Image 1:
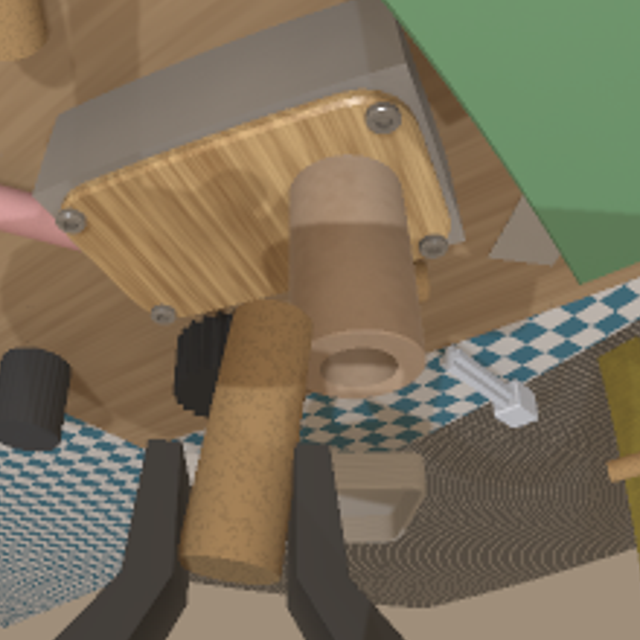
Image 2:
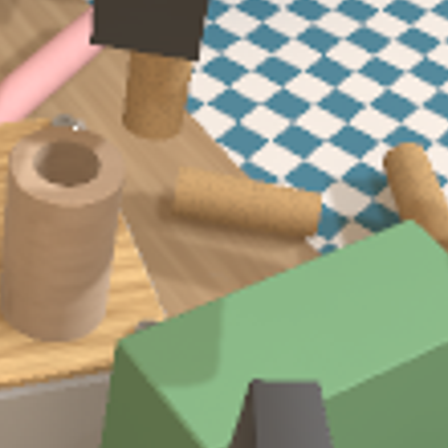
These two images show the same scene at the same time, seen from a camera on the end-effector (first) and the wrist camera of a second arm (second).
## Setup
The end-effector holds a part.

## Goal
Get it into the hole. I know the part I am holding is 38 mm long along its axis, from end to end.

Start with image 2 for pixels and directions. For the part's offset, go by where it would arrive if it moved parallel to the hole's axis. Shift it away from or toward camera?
Toward

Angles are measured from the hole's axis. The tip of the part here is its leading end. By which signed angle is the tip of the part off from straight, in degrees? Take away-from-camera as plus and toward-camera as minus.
-8°

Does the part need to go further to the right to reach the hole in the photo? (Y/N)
N
